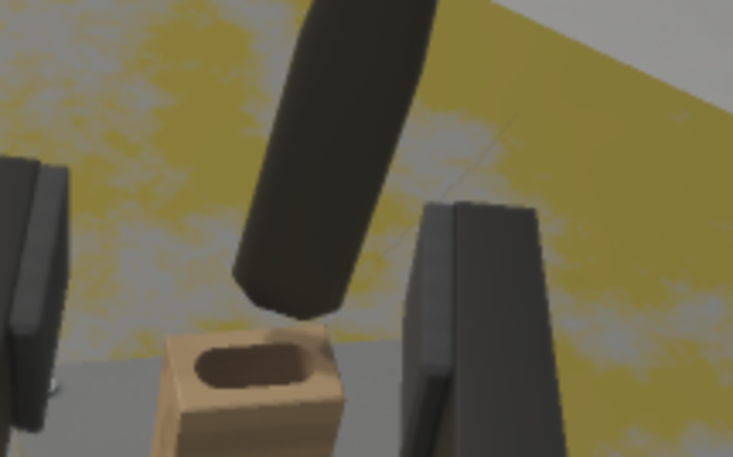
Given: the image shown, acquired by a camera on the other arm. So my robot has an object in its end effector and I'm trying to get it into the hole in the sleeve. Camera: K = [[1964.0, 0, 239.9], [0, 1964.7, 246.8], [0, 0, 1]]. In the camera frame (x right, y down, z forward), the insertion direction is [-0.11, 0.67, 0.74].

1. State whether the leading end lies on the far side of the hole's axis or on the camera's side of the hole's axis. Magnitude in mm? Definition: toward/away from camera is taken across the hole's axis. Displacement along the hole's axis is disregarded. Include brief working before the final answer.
Leading end at [281, 304], hole at [255, 365]
Gap along the axis ≈ 8.7 mm
Pushed straight in, it lands at [274, 343]
Its miss has a component of 25.9 px away from the camera
Scale that way ≈ 5.29 px/mm
Offset = 25.9 / 5.29 = 4.9 mm
Answer: far side, 4.9 mm
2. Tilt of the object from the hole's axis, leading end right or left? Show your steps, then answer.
Leading end at [281, 304]
50 mm back along its center line: [365, 36]
If it were straight, that would be at [331, 45]
The difference has a component of 32.8 px right
At about 7.99 px/mm, that's 32.8 / 7.99 = 4.1 mm
Its top leans asin(4.1 / 50) = 5° that way, so its leading end points left
Answer: left
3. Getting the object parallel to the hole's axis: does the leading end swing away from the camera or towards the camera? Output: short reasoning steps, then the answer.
If it were straight, the object would be seen about 41° from end-on
It's seen about 45° from end-on
Its top leans 45 - 41 = 4° away from the camera, so its leading end points towards the camera
Answer: away
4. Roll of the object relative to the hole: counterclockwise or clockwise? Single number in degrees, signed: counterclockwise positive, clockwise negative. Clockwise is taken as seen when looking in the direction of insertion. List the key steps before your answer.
Across its leading end, its midline runs from [249, 294] to [314, 315]
Matched to the hole, that would run from [248, 304] to [314, 304]
So it's rolled about 25° clockwise
Answer: -25
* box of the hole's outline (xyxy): [194, 343, 315, 389]
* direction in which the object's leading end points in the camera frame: [-0.20, 0.70, 0.69]
